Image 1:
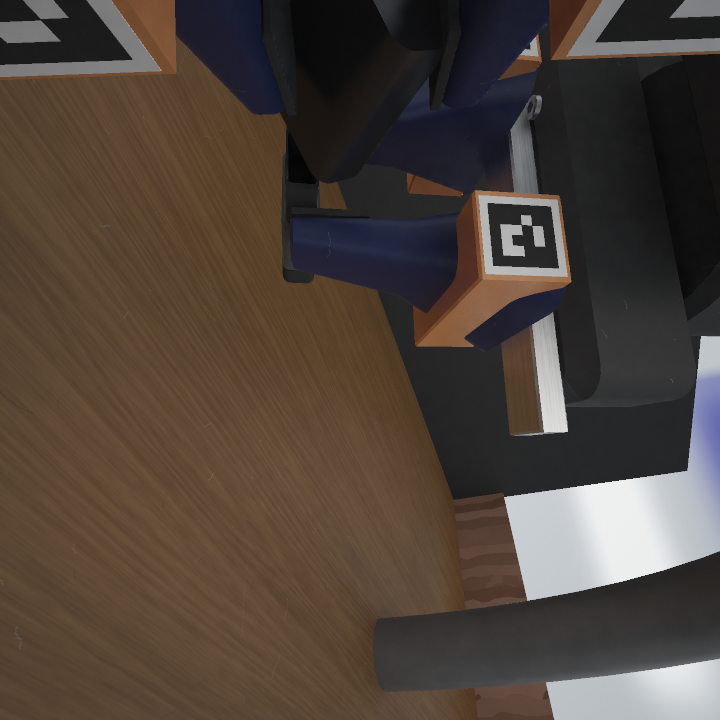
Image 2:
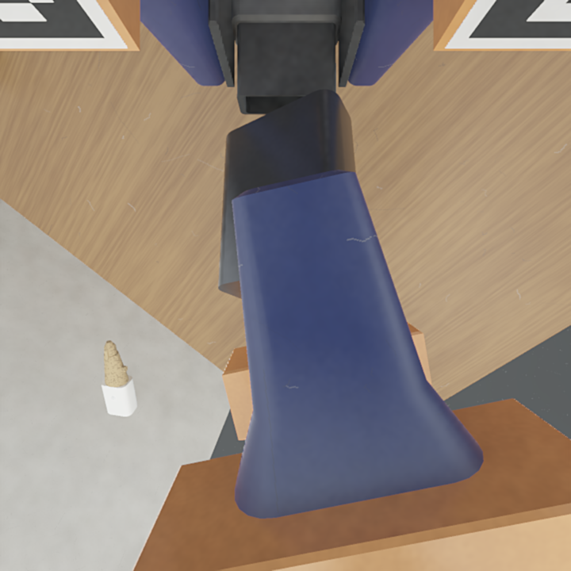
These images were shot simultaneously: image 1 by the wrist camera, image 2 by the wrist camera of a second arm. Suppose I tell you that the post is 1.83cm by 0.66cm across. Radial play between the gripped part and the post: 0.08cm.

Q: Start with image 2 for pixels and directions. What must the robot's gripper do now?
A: Swing the gripped part's tail end 16 degrees to the far side, pivoting on its leading end. Turn it 30 degrees clockwise, as seen from its tail end. Shift the gripped part 2.0 mm to the far side. Then slide it straight on.

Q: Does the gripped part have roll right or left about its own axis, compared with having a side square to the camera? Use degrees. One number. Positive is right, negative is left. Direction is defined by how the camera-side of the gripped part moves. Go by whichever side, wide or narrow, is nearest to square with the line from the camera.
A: -29

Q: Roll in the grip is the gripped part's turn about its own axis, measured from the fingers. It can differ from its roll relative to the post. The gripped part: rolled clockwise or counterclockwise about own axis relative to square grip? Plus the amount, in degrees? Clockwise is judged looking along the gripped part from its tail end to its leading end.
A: 29 degrees counterclockwise
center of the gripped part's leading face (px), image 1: (314, 126)
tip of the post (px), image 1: (302, 147)
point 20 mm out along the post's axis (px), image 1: (305, 58)
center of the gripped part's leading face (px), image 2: (286, 131)
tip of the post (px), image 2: (286, 105)
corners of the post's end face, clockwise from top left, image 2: (236, 95), (337, 95), (332, 114), (241, 114)
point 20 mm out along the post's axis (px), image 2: (286, 208)
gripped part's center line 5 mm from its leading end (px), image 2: (287, 154)
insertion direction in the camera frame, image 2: [0.00, -1.00, 0.03]
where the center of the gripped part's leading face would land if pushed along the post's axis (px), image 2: (286, 99)
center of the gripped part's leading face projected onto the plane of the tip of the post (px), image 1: (312, 148)

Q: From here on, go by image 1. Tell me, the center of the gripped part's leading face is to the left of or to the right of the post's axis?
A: right

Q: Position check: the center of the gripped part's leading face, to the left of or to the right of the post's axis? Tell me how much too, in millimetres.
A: 2.0 mm right
